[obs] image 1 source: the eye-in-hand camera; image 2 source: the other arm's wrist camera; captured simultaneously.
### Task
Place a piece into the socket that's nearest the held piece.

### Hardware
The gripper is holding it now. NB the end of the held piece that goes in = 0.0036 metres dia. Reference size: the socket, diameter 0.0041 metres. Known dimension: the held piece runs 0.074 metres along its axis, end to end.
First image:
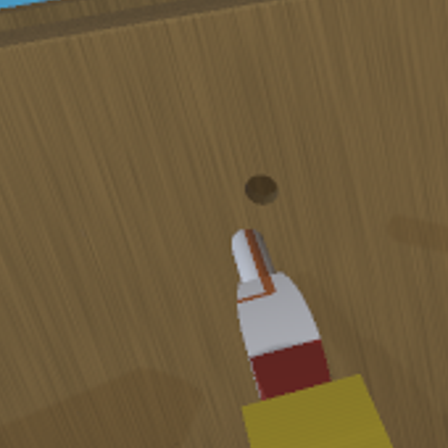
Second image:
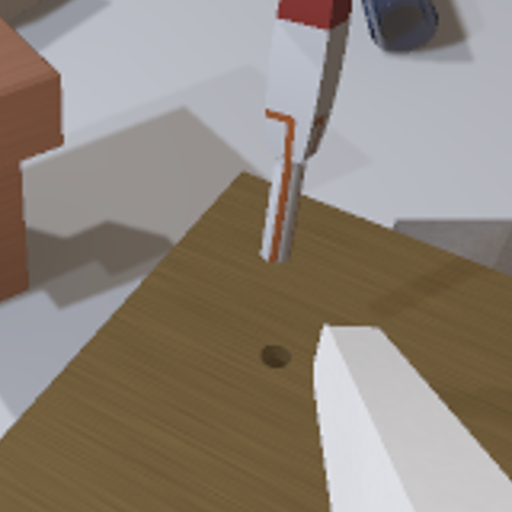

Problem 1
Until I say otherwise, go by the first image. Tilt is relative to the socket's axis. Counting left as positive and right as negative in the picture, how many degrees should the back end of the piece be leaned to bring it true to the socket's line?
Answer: 11°
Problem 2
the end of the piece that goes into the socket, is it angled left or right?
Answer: left
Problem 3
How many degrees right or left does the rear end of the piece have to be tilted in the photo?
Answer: 11° left.
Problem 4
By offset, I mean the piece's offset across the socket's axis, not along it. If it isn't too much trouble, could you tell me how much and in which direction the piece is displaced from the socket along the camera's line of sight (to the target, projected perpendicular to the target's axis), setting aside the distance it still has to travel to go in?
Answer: 2.0 mm toward the camera
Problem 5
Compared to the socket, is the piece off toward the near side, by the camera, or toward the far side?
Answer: Toward the near side, 2.0 mm.
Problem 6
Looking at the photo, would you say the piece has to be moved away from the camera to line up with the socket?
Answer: Yes
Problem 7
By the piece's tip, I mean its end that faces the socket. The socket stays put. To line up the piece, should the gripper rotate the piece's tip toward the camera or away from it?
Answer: Rotate the tip 10° toward the camera.
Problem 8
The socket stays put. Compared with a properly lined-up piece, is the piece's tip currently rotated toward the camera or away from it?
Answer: The tip is rotated 10° away from the camera.
